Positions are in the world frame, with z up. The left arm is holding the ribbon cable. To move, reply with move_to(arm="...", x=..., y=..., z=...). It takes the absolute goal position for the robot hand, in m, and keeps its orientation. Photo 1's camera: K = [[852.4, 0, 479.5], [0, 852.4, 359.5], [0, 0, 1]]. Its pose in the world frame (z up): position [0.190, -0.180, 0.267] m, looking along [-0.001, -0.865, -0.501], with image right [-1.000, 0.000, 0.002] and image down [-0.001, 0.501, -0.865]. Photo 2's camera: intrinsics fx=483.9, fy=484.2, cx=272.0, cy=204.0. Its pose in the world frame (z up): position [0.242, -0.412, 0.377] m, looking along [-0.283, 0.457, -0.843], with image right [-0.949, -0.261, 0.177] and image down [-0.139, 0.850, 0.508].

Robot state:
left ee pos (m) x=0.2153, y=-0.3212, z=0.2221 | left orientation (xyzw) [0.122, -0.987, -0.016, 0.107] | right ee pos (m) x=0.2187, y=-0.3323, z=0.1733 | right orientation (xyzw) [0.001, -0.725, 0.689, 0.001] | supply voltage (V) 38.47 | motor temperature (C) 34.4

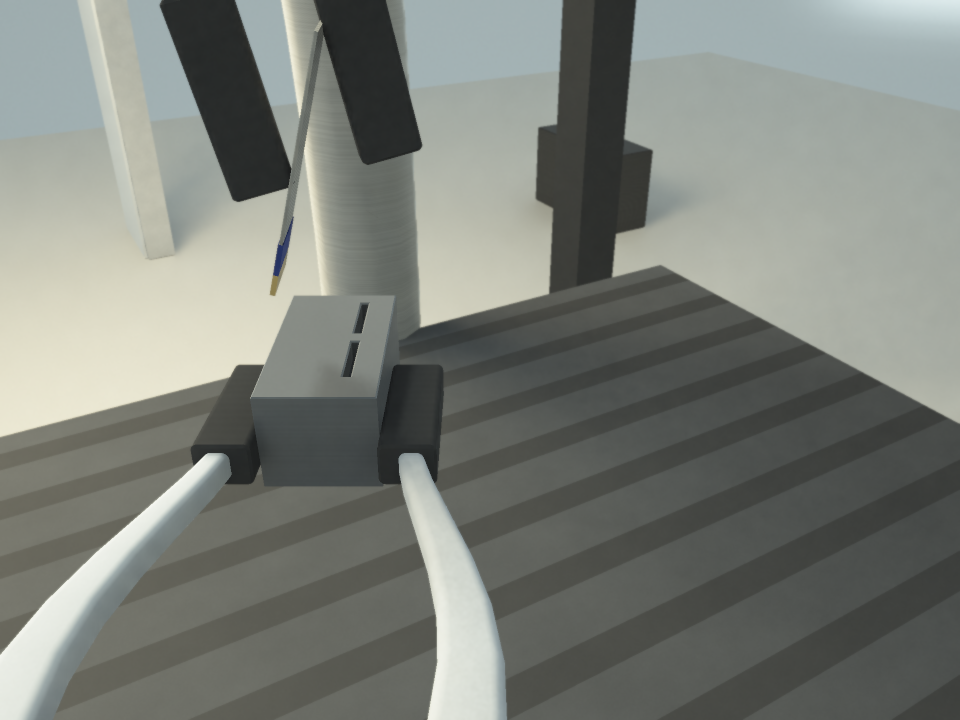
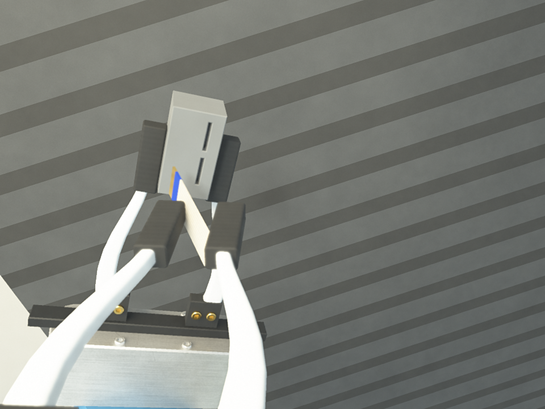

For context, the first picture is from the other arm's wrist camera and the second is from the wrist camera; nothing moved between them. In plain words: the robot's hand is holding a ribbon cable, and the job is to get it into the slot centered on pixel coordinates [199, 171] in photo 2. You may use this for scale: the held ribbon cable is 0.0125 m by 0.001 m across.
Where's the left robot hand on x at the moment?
0.2153
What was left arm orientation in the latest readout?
[0.122, -0.987, -0.016, 0.107]
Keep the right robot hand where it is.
move_to(arm="right", x=0.2187, y=-0.3323, z=0.1733)
